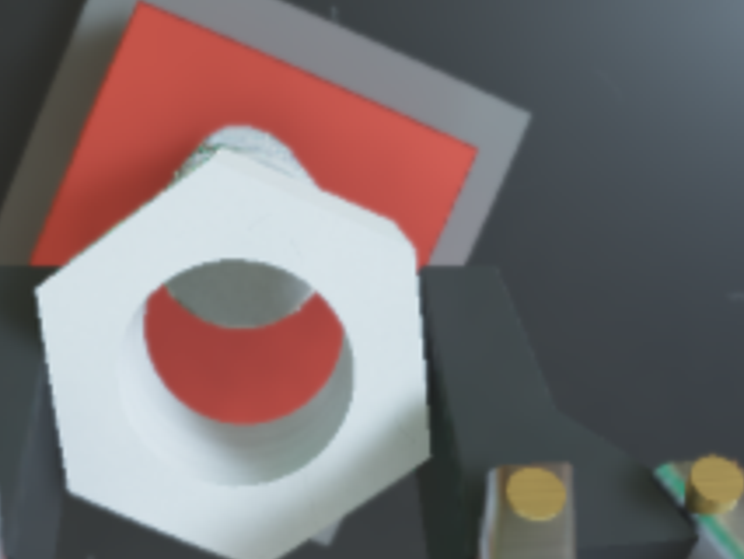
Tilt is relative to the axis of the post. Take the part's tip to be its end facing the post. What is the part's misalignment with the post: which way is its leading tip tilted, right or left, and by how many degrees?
Right, 2 degrees
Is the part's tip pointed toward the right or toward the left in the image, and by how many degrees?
Toward the right, 2°
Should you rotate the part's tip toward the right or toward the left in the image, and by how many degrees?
Toward the left, 2°
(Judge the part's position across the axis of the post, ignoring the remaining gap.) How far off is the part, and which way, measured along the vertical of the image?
7.8 mm toward the bottom
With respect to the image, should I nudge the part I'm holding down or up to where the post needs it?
up
